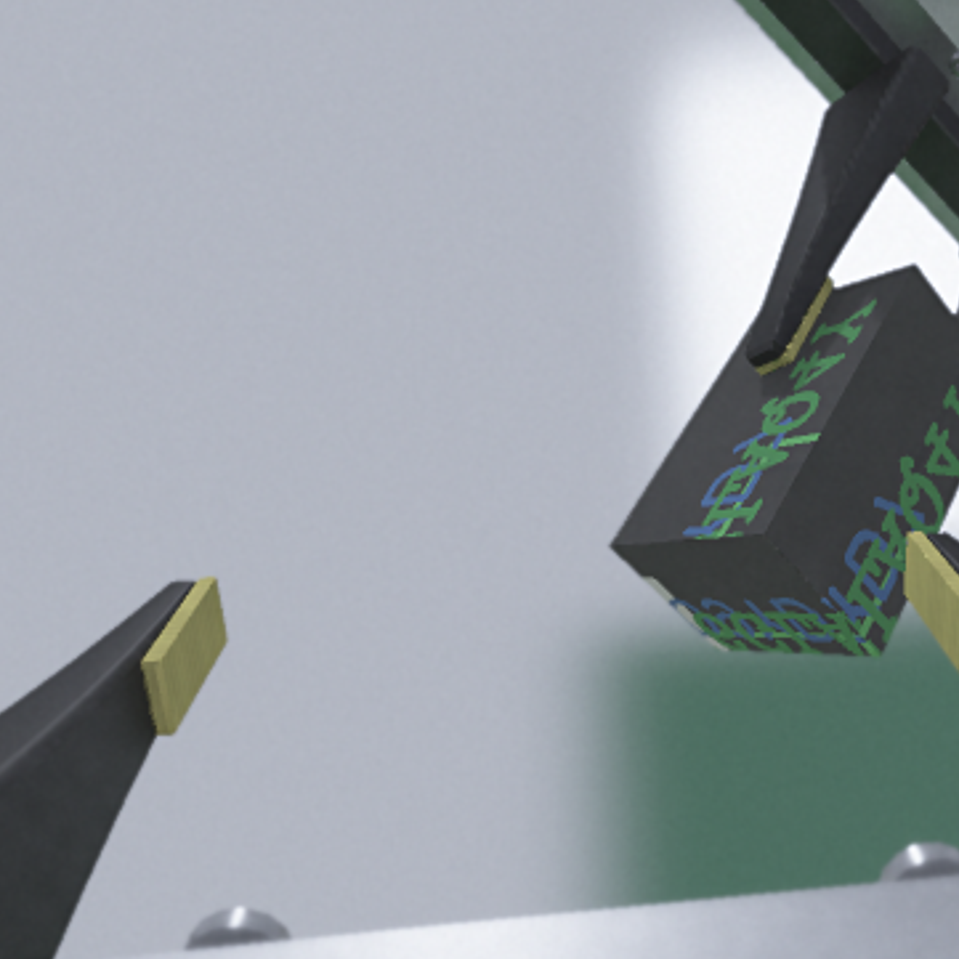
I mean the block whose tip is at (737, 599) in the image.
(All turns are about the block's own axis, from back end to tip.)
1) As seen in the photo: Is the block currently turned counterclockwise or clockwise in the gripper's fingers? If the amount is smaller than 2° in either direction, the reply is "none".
clockwise
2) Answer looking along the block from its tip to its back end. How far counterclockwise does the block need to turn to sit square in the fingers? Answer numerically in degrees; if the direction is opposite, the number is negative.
+8
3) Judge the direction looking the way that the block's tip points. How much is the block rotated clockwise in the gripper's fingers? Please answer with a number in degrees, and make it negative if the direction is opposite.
-8
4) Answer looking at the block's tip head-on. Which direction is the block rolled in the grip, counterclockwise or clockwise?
clockwise
